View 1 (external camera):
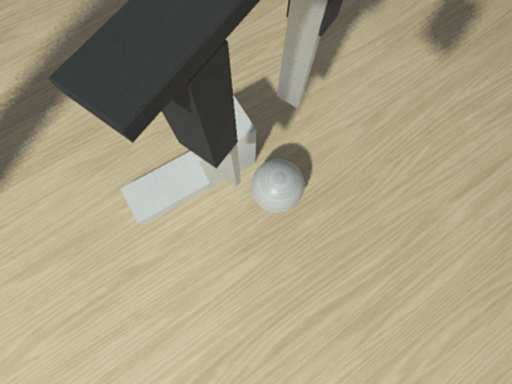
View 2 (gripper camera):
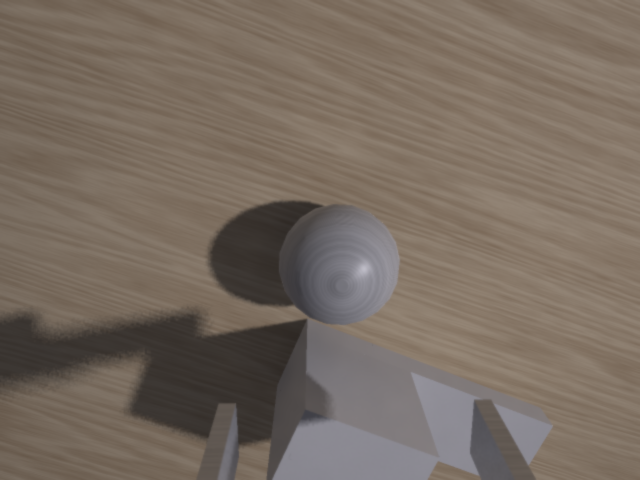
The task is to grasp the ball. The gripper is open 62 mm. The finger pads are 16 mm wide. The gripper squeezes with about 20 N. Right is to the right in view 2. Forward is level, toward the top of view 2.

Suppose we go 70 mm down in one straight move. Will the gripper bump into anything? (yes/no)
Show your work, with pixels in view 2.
Path of the gripper's tip: (354, 425) to (341, 317)
Height above the table: 95 mm to 25 mm
Nothing is in the way.
Answer: no
